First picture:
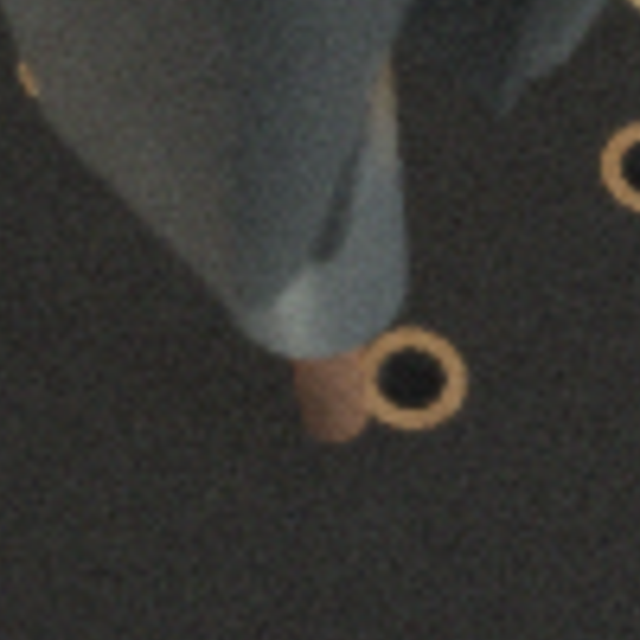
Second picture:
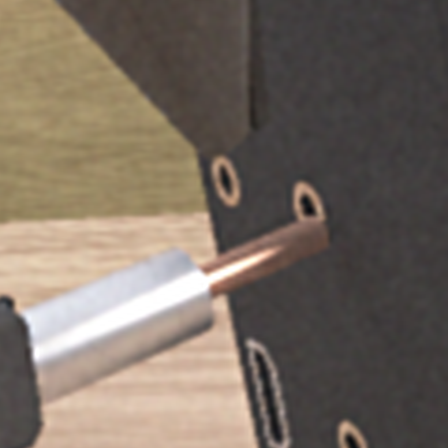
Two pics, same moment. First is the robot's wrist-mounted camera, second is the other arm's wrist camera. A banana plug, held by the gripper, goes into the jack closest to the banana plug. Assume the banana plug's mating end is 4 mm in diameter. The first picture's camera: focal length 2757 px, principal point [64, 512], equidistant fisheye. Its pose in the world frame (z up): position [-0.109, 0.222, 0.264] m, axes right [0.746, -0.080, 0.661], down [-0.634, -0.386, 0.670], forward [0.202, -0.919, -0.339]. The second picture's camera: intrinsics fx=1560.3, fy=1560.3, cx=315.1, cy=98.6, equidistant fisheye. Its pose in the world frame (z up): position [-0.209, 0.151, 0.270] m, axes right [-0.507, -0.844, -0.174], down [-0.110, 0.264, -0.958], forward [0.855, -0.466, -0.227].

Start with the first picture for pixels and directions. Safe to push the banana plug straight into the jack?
Not yet. Swing the banana plug's rear end 5° to the right, pivoting on its tip. Shift the banana plug 4.4 mm to the right and 3.6 mm further from the camera. Then guide it straight in.
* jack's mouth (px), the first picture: [411, 378]
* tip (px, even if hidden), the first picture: [335, 416]
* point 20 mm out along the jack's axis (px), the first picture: [426, 217]
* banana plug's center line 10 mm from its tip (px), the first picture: [324, 341]
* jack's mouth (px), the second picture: [309, 210]
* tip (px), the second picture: [323, 230]
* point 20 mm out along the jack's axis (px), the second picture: [156, 262]
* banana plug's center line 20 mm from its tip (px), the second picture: [173, 296]
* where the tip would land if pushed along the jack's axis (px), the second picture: [335, 225]
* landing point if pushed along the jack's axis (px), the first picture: [334, 427]
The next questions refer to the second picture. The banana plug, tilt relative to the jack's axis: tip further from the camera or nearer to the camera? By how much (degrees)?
further, 2°
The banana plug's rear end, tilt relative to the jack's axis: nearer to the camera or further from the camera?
nearer
